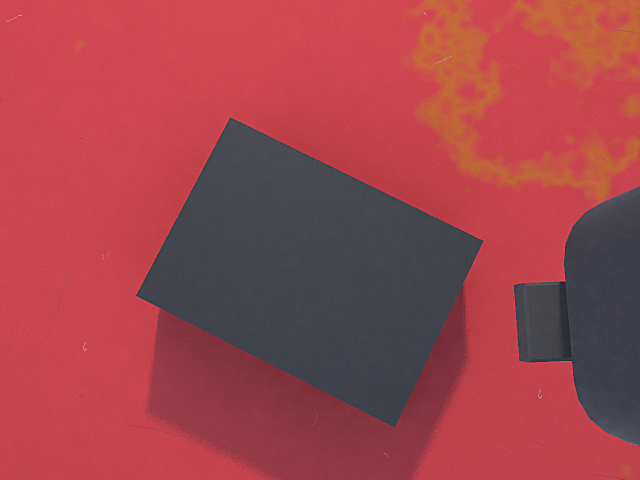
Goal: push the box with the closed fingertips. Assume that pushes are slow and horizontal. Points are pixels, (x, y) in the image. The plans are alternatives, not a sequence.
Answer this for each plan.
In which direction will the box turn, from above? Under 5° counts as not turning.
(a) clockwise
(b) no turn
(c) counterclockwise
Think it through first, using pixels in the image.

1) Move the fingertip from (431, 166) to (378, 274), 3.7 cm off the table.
Center of mass: (311, 272)
Looking along the push, its line passes 2.6 cm left of the center of mass.
Pushing on the left turns it clockwise.
Answer: a

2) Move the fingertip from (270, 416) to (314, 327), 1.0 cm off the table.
Center of mass: (311, 272)
Looking along the push, its line passes 1.2 cm right of the center of mass.
Pushing on the right turns it counterclockwise.
Answer: c

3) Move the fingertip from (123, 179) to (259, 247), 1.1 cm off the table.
Center of mass: (311, 272)
The line of the push goes through the center of mass.
That leaves almost no lever to turn it.
Answer: b

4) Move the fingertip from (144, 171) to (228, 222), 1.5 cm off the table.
Center of mass: (311, 272)
The line of the push goes through the center of mass.
That leaves almost no lever to turn it.
Answer: b

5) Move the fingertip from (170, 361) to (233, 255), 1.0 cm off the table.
Center of mass: (311, 272)
Looking along the push, its line passes 3.4 cm left of the center of mass.
Pushing on the left turns it clockwise.
Answer: a

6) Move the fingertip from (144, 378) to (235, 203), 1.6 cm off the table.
Center of mass: (311, 272)
Looking along the push, its line passes 4.4 cm left of the center of mass.
Pushing on the left turns it clockwise.
Answer: a

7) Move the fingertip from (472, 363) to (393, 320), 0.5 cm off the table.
Center of mass: (311, 272)
Looking along the push, its line passes 0.1 cm left of the center of mass.
That leaves almost no lever to turn it.
Answer: b

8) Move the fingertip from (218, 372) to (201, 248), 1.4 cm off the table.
Center of mass: (311, 272)
Looking along the push, its line passes 4.6 cm left of the center of mass.
Pushing on the left turns it clockwise.
Answer: a
